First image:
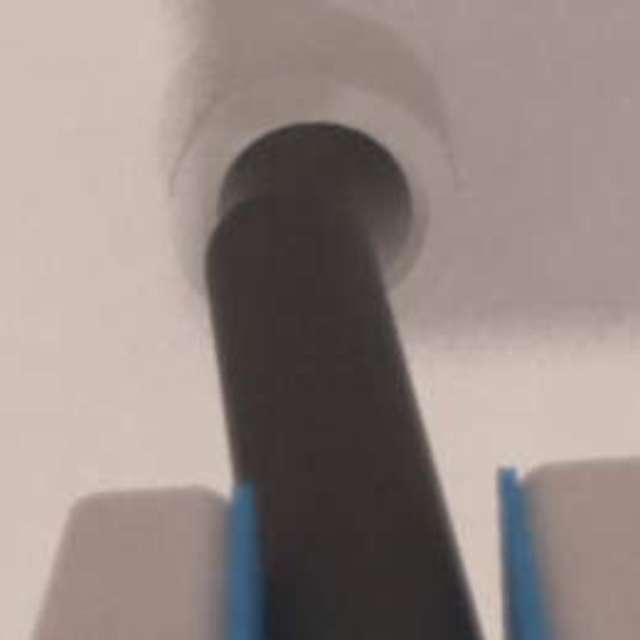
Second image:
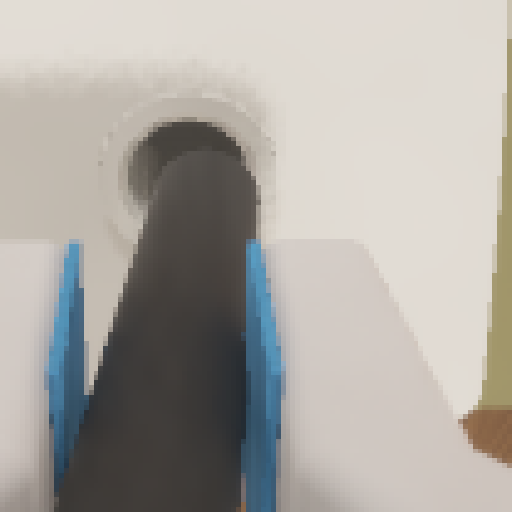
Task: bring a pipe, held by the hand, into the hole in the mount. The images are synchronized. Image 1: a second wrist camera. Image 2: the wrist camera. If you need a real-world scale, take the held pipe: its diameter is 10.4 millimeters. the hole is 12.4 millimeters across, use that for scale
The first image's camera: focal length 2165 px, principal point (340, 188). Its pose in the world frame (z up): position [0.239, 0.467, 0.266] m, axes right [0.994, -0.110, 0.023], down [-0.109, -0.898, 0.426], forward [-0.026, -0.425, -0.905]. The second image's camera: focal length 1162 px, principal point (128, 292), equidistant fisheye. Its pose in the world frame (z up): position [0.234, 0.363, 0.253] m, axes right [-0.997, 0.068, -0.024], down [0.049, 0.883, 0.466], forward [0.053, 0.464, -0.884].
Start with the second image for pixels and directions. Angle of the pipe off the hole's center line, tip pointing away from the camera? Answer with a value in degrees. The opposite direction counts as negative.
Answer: +4

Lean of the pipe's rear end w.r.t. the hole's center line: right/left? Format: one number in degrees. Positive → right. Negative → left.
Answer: -5

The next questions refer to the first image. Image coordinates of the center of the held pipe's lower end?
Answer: (289, 262)

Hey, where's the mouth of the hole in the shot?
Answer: (315, 217)

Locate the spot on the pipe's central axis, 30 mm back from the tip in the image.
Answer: (354, 572)

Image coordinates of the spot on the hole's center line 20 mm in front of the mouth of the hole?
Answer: (319, 379)

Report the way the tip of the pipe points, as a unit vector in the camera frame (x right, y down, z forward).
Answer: [-0.12, -0.47, 0.87]

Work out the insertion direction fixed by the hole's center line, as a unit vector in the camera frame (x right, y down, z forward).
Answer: [-0.02, -0.43, 0.90]

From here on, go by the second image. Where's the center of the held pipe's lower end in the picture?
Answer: (206, 199)

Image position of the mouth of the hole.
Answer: (188, 180)

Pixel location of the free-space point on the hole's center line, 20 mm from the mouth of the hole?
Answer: (193, 267)

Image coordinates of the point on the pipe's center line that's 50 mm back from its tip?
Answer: (152, 488)

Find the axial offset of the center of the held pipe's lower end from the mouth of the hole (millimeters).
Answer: 5.6 mm

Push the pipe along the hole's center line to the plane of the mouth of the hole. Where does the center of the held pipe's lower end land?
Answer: (204, 178)

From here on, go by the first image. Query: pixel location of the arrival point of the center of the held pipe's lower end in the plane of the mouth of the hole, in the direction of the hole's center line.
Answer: (289, 221)
